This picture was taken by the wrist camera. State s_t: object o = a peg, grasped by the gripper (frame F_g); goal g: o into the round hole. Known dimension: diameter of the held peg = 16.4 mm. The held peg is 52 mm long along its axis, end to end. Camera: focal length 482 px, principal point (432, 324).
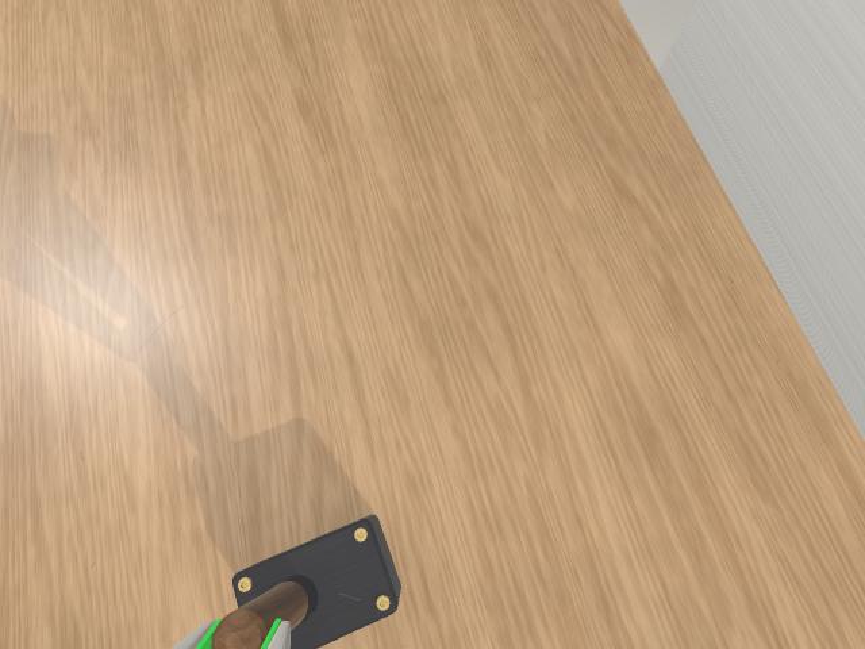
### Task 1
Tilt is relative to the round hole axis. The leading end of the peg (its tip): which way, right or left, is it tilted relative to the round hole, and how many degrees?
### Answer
Right, 2°
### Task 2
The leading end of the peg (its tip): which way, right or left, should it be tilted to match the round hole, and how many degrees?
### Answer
Left, 2°
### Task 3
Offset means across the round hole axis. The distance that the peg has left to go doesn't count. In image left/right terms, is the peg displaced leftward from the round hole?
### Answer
Yes
